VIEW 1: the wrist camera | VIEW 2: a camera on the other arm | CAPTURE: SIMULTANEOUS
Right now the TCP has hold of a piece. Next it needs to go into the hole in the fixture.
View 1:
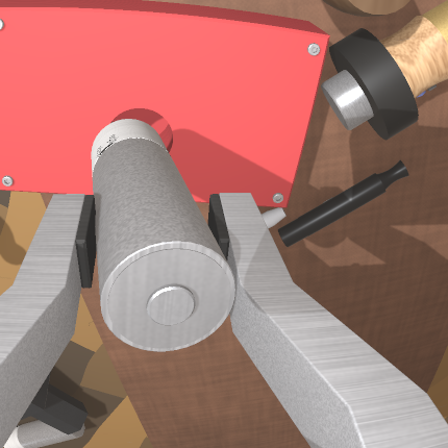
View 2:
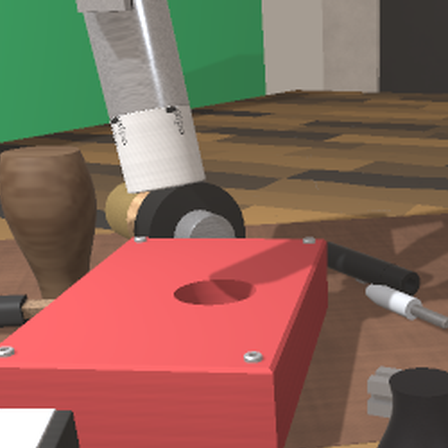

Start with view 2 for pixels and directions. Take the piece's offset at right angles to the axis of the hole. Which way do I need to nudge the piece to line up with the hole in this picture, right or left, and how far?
Right, 10.3 mm

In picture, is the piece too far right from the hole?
No

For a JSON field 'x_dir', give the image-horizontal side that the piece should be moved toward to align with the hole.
right

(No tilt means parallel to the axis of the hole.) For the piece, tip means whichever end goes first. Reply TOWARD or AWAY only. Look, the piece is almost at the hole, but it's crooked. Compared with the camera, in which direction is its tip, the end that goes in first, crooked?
TOWARD

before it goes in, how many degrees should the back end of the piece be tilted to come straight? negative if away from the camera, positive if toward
+9.5°

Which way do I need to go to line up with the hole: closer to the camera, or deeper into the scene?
Deeper into the scene.

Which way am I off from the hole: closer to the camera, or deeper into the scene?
Closer to the camera.

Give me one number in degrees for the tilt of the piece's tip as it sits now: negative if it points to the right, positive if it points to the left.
-7.3°

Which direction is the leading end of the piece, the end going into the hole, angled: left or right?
right
